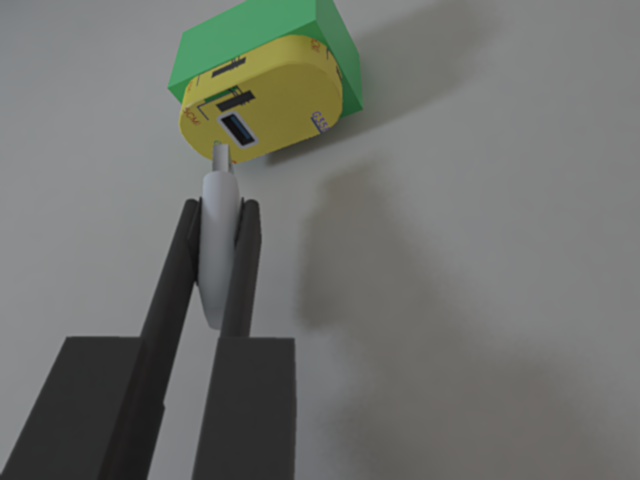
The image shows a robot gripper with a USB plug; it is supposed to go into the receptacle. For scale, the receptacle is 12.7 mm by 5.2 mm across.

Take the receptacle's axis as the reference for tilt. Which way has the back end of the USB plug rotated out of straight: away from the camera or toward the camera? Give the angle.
Away from the camera, 2°

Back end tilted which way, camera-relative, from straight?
Away from the camera.

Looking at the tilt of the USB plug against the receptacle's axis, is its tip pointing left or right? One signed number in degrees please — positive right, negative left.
-5

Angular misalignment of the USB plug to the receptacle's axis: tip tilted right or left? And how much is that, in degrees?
left, 5 deg

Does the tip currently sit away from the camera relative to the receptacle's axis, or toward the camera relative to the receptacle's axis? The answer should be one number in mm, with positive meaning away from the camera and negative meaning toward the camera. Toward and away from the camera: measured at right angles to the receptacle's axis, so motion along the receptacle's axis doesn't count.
-3.0

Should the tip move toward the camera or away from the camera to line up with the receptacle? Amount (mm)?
away, 3.0 mm

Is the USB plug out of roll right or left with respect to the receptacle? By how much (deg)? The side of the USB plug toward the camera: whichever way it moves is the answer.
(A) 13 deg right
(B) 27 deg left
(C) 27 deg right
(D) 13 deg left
C

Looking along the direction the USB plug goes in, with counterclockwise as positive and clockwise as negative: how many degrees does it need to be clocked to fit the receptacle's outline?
27°

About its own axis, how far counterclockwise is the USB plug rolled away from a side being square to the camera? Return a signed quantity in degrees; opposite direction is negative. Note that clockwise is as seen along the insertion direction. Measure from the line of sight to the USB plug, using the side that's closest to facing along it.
+9

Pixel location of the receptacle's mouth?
[238, 130]

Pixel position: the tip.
[223, 158]

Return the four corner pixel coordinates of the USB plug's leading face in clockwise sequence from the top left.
[212, 144], [228, 143], [234, 171], [218, 172]

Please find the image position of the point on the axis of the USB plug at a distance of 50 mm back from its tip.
[219, 315]

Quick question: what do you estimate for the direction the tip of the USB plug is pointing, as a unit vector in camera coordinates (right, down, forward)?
[-0.08, -0.83, 0.55]

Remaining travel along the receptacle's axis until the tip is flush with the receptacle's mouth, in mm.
16.2 mm

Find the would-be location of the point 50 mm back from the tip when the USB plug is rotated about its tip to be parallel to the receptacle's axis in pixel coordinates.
[199, 309]

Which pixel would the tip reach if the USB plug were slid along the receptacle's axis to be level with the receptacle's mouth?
[229, 121]

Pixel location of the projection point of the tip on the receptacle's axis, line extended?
[233, 167]
